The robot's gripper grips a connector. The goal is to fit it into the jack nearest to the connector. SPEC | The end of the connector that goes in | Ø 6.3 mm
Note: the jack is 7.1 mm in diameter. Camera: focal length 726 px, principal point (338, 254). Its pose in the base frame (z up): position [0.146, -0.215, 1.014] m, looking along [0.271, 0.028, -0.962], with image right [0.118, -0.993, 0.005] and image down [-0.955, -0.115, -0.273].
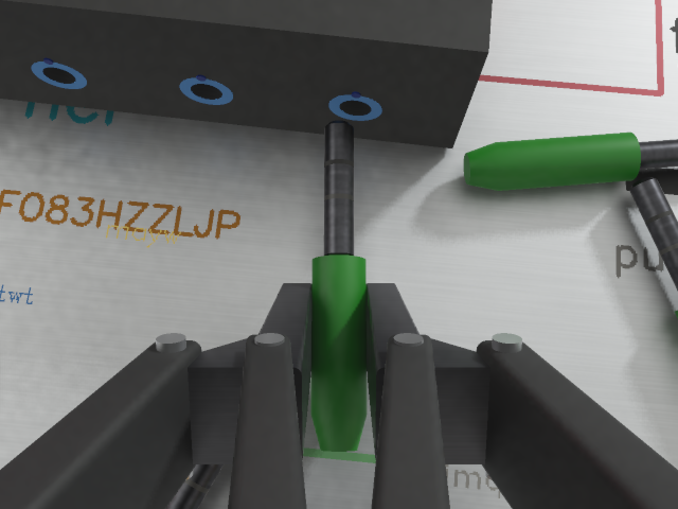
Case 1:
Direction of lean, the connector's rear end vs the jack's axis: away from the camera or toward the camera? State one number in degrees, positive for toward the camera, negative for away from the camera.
-4
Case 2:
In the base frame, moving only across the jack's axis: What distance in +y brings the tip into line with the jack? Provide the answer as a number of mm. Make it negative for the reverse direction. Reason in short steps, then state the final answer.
Move right ≈ 3.1 mm, along [0.00, -1.00, -0.04]
Move away from the camera ≈ 1.5 mm, along [0.00, 0.04, -1.00]
y: 3.1 × -1.0 + 1.5 × 0.04 = -3.0 mm
=> -3.0
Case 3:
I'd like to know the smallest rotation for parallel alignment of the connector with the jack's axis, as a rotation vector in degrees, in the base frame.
[0, 5, -7]
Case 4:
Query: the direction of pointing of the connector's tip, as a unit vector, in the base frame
[0.99, 0.12, 0.08]
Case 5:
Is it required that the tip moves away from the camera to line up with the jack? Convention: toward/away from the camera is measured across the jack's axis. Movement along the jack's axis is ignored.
Yes
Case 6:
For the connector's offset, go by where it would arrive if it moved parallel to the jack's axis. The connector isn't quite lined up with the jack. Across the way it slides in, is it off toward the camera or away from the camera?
toward
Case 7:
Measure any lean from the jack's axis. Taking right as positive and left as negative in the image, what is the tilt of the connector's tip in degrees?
-7°
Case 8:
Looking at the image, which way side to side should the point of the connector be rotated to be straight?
Right
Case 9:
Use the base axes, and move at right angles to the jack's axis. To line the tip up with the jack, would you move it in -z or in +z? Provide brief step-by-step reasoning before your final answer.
Move right ≈ 3.1 mm, along [0.00, -1.00, -0.04]
Move away from the camera ≈ 1.5 mm, along [0.00, 0.04, -1.00]
z: 3.1 × -0.04 + 1.5 × -1.0 = -1.6 mm
=> -z
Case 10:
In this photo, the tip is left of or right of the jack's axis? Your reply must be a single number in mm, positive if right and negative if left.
-3.1
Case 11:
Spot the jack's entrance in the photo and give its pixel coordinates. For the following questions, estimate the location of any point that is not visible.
(355, 108)
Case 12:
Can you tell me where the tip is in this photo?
(339, 124)
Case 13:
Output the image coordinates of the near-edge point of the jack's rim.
(356, 100)
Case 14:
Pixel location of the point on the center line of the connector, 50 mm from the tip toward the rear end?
(339, 356)
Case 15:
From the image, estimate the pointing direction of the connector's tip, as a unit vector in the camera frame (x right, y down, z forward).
[0.00, -0.98, 0.19]
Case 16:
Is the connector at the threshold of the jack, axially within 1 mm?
No
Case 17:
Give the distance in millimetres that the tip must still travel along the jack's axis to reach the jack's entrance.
5.1 mm
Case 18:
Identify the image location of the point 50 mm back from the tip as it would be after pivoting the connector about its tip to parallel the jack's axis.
(309, 353)
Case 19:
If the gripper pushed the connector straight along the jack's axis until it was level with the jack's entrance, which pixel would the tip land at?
(341, 103)
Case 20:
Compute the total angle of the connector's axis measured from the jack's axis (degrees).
8 deg
